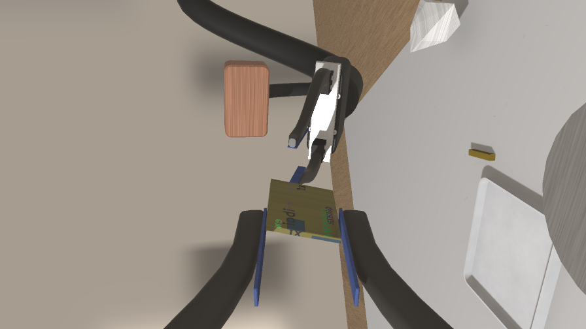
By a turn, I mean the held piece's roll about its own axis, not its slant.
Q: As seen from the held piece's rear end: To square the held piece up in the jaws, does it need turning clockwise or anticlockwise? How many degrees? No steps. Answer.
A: 12.1 degrees anticlockwise

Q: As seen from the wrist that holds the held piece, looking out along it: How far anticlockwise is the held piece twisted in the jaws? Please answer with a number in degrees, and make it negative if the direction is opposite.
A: -12.1

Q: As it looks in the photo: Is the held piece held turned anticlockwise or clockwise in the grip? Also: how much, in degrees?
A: 12.1 degrees clockwise
